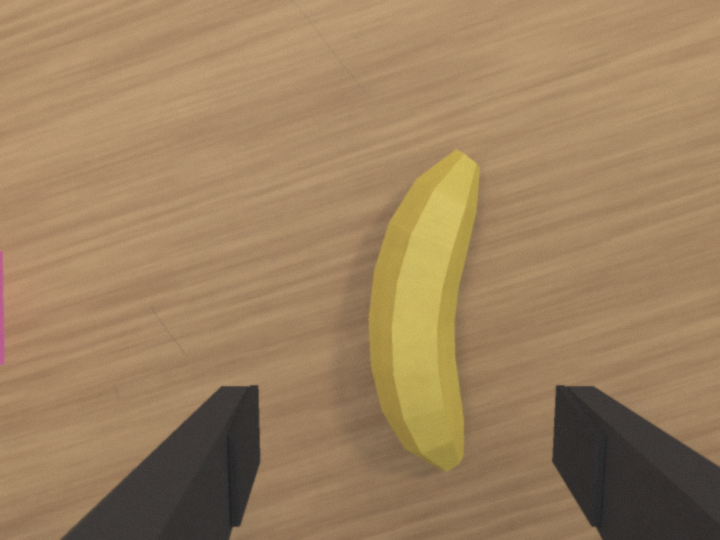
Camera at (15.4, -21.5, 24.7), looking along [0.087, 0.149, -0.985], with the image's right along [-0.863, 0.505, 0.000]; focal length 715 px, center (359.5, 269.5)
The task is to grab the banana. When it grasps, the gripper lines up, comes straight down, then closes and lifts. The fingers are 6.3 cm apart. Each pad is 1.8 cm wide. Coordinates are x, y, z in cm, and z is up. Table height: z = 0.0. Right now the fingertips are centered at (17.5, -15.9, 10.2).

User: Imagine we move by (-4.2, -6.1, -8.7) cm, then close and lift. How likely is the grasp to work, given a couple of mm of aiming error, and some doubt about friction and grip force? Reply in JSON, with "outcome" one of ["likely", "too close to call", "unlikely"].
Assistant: {"outcome": "unlikely"}
